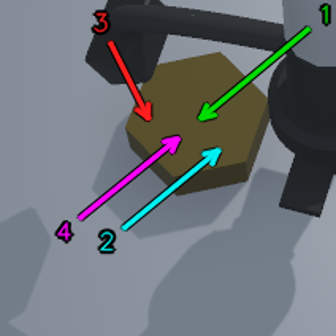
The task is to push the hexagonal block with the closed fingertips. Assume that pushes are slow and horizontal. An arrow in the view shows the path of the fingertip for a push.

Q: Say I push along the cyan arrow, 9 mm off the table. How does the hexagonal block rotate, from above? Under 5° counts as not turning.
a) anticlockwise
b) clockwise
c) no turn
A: a
